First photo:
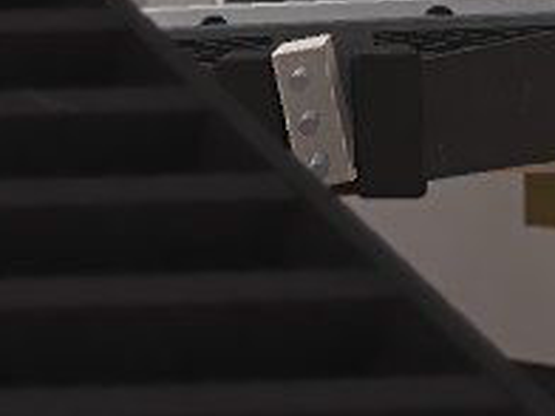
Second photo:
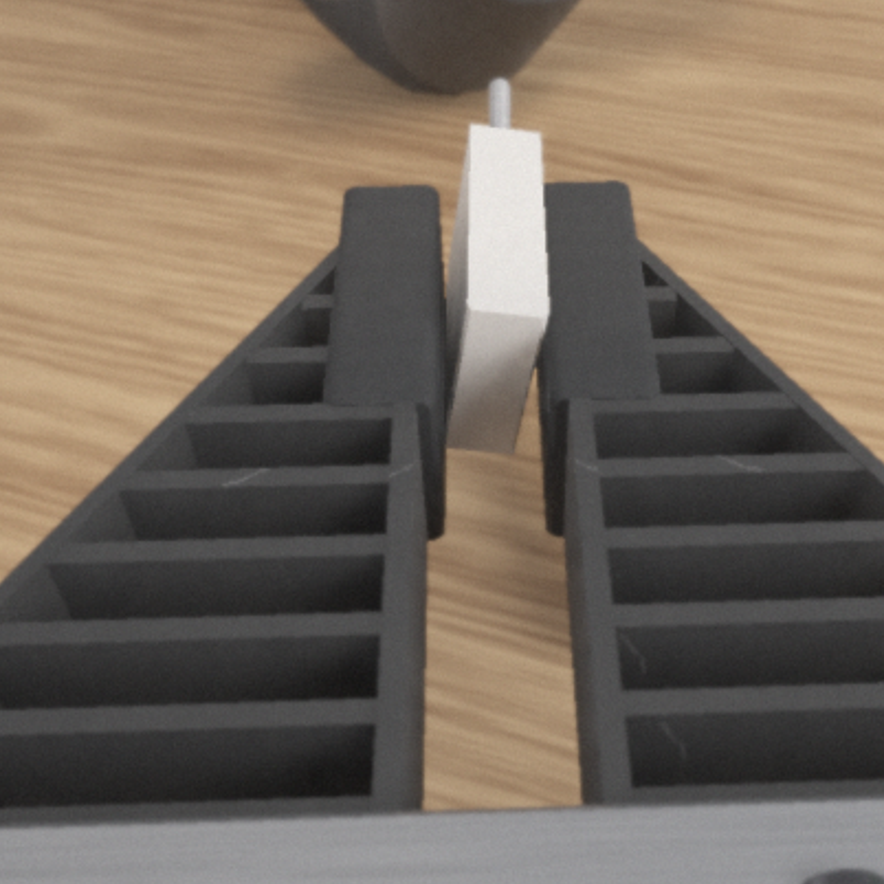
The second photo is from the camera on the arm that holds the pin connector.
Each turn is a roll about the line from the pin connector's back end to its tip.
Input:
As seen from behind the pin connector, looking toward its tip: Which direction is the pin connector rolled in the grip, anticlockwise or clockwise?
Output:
Clockwise
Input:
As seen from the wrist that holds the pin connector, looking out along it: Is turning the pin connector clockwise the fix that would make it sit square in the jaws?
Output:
No
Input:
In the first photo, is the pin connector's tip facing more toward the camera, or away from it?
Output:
Toward
